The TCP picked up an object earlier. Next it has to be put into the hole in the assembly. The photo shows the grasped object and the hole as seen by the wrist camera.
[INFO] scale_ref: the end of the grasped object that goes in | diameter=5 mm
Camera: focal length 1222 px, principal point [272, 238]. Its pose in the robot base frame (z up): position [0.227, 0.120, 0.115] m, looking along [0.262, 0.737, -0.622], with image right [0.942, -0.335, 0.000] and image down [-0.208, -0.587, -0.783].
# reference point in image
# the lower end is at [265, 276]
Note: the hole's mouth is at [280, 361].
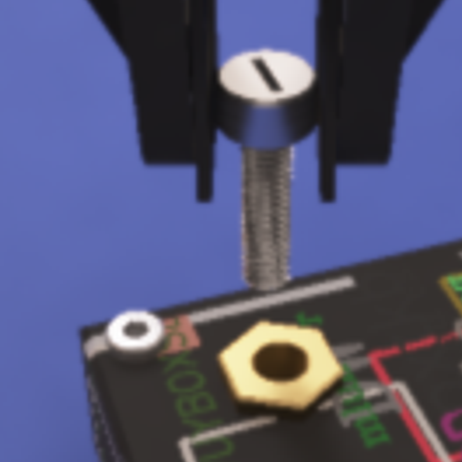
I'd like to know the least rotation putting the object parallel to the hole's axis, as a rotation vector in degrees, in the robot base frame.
[0, 0, 0]
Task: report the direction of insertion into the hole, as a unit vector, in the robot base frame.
[0.00, 0.00, -1.00]
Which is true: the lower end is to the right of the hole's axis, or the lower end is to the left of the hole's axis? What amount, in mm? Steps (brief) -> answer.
Lower end at [265, 276], hole at [280, 361]
Gap along the axis ≈ 9.4 mm
Pushed straight in, it lands at [266, 342]
Its miss has a component of 14.3 px to the left
Scale that way ≈ 9.29 px/mm
Offset = 14.3 / 9.29 = 1.5 mm
=> Left, 1.5 mm
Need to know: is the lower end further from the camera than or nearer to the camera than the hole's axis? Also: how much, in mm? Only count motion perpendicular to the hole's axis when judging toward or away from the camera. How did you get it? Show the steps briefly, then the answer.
Lower end at [265, 276], hole at [280, 361]
Gap along the axis ≈ 9.4 mm
Pushed straight in, it lands at [266, 342]
Its miss has a component of 19.0 px further from the camera
Scale that way ≈ 6.46 px/mm
Offset = 19.0 / 6.46 = 2.9 mm
=> Further, 2.9 mm
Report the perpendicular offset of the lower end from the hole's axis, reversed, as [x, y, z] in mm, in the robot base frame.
[0.5, -3.3, 0.0]
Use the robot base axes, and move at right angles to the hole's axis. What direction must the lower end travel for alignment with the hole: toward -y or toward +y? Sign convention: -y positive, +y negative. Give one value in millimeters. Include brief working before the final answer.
Move to the right ≈ 1.5 mm, along [0.94, -0.34, 0.00]
Move further from the camera ≈ -2.9 mm, along [0.34, 0.94, 0.00]
y: 1.5 × -0.34 + -2.9 × 0.94 = -3.2 mm
=> 3.2
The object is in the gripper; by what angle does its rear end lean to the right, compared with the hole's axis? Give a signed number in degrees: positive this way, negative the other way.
0
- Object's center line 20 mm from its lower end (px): [266, 113]
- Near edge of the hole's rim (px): [280, 383]
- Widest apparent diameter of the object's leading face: 47 px
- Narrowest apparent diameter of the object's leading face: 30 px
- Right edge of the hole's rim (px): [310, 361]
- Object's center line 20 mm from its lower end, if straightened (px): [265, 113]
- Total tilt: 0°
